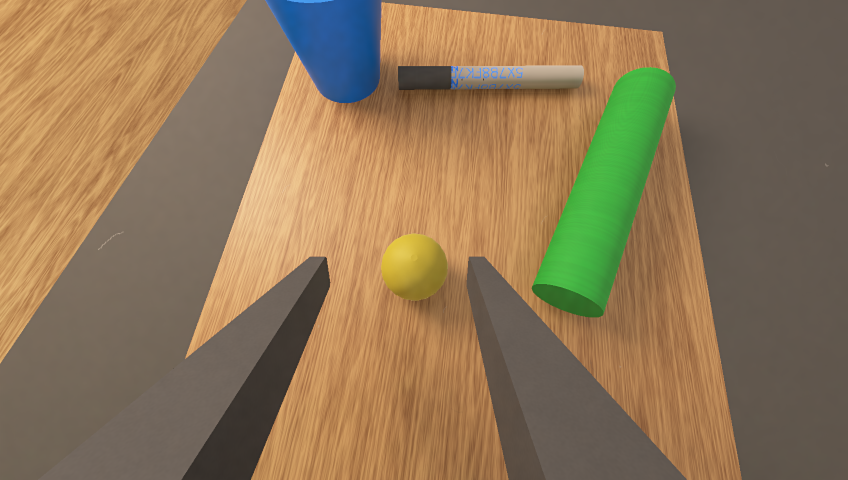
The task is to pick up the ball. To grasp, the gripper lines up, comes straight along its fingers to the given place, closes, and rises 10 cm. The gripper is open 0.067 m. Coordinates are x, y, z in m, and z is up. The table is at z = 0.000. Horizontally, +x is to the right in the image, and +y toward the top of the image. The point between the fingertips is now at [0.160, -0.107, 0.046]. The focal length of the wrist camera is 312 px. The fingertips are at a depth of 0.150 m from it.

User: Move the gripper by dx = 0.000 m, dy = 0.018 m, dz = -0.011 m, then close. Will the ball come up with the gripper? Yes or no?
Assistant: No
